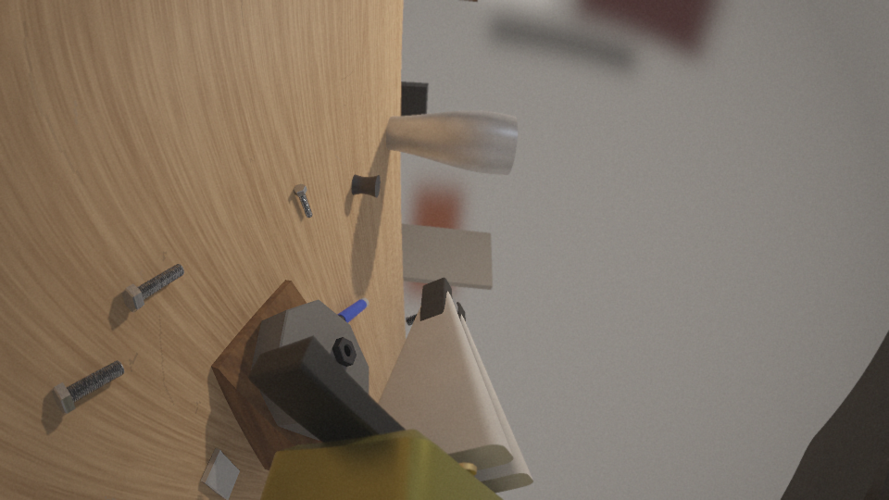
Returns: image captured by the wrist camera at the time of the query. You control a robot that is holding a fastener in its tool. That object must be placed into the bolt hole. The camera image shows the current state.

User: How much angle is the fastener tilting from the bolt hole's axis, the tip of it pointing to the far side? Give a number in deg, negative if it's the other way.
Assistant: 0
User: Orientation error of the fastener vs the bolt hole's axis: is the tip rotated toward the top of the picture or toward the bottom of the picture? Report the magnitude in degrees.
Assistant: 0 degrees
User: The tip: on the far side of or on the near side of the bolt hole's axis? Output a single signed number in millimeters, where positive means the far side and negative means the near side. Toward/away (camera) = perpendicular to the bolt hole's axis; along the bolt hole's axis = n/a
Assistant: -2.6
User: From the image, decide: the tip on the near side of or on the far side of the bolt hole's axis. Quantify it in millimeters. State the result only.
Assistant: near side, 2.6 mm
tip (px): (407, 321)
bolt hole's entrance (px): (348, 350)
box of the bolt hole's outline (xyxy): [344, 345, 351, 356]
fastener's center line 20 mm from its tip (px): (450, 305)
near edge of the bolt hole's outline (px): (345, 351)
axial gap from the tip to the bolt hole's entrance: 34.8 mm
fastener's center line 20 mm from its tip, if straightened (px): (450, 305)
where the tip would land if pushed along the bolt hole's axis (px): (342, 343)
